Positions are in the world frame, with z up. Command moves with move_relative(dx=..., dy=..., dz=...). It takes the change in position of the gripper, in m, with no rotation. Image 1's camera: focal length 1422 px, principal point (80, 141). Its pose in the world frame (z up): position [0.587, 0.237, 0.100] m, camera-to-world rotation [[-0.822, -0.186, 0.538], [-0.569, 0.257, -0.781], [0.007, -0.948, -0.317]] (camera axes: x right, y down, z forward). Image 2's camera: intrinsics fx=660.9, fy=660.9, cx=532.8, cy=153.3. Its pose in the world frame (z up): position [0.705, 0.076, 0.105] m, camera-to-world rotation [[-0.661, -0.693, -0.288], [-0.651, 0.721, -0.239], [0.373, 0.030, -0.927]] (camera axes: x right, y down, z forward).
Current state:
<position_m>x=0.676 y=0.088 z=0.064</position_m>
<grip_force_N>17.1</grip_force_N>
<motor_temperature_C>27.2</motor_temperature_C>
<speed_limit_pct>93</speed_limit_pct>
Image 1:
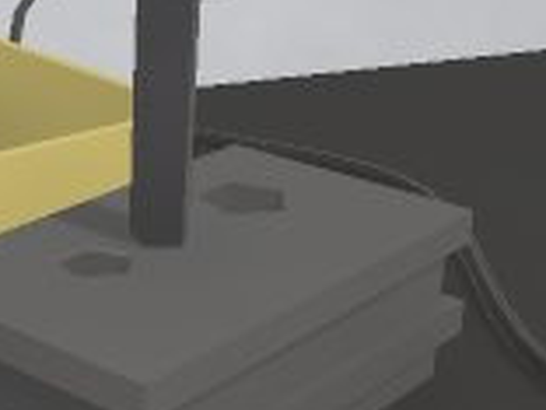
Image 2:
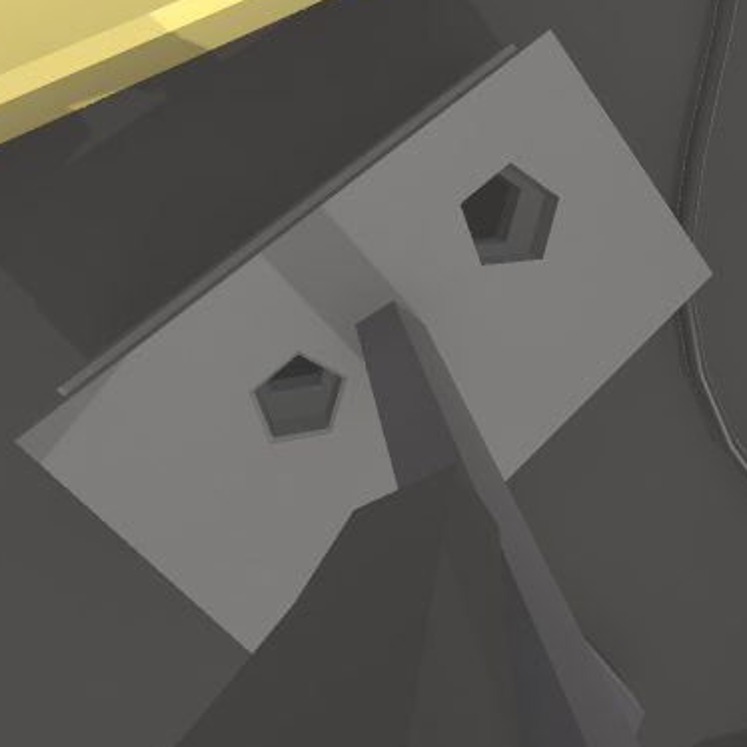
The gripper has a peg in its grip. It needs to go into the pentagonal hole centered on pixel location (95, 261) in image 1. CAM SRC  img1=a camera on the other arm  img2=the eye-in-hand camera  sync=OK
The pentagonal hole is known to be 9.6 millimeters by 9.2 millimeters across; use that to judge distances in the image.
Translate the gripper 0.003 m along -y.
move_relative(dx=0.000, dy=-0.003, dz=0.000)
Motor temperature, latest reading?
27.2 C
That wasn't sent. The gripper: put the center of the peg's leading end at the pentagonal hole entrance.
move_relative(dx=0.003, dy=0.012, dz=-0.001)
